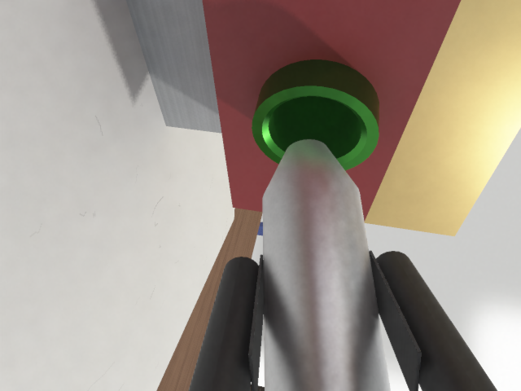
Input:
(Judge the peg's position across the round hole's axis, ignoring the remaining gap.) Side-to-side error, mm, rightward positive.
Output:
-1.3 mm
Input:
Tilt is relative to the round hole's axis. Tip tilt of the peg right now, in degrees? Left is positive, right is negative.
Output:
+11°
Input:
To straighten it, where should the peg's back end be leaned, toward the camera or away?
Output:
It should be leaned toward the camera.
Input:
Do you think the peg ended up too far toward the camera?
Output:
No
